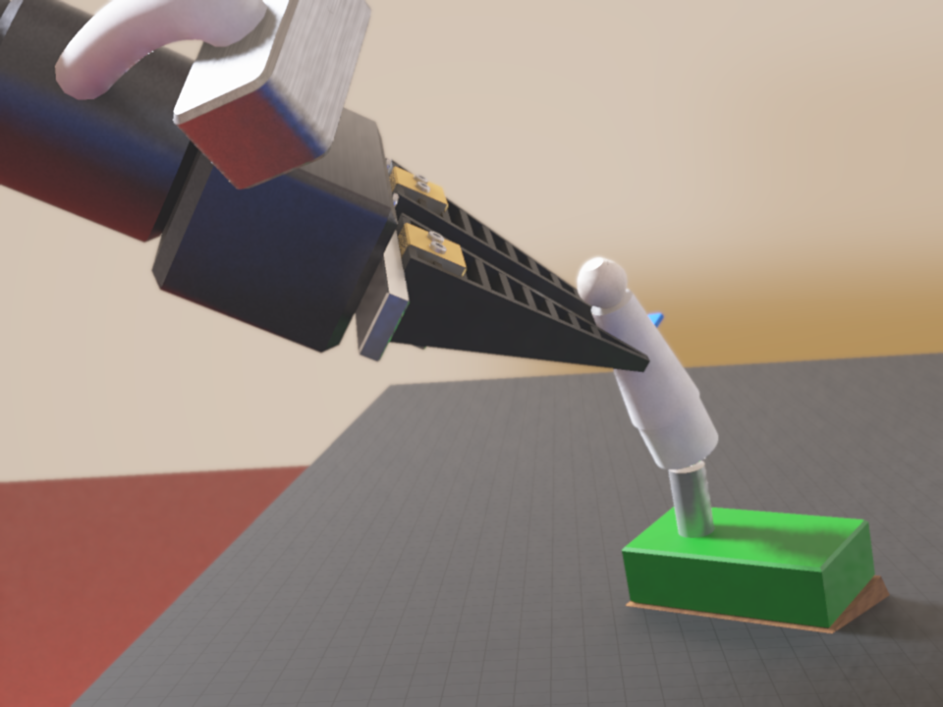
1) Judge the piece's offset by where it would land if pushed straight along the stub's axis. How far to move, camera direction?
4 mm away from the camera.
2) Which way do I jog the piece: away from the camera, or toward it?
away
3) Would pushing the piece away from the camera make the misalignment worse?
No
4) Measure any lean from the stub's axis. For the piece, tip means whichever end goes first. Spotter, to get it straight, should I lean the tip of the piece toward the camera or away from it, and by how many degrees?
Toward the camera, 13.5°
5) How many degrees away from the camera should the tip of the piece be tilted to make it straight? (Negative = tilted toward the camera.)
-13.5°
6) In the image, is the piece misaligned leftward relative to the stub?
No
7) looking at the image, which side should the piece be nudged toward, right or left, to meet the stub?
left
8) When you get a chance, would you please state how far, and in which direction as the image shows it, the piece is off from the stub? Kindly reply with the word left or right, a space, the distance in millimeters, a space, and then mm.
right 1 mm
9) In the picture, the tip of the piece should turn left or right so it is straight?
left
